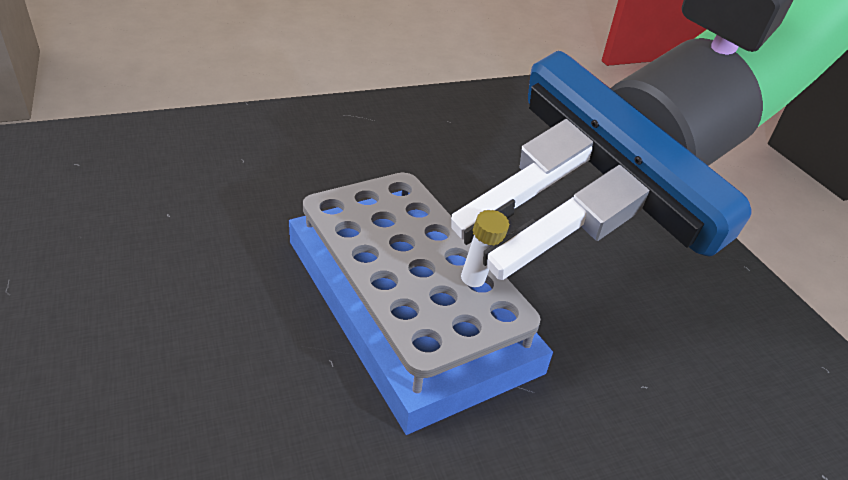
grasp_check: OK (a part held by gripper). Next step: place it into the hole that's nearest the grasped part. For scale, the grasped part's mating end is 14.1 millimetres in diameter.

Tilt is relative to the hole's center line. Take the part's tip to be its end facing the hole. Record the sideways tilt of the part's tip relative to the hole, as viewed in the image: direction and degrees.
Left, 6°

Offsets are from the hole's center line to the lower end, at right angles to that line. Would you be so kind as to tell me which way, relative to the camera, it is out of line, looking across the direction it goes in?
Toward the camera

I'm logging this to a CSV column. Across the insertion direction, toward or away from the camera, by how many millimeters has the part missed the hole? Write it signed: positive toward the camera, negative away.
2

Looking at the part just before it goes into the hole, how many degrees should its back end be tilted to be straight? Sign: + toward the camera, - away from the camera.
-6°

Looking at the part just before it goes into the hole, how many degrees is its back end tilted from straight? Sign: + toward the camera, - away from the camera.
+6°

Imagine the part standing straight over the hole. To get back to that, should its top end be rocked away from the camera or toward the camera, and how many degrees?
Away from the camera, 6 degrees.

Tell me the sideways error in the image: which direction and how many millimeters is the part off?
Left, 5 mm

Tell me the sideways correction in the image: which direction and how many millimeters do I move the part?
Right, 5 mm
